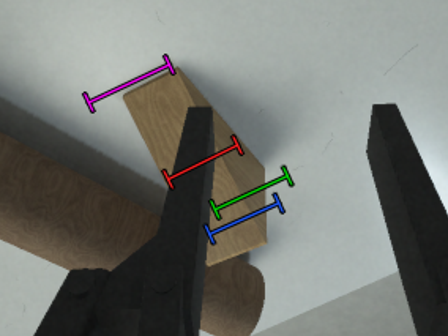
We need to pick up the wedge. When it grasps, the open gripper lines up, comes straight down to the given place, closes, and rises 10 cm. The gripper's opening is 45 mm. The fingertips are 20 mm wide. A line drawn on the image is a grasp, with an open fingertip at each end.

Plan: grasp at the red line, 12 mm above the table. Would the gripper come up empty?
No
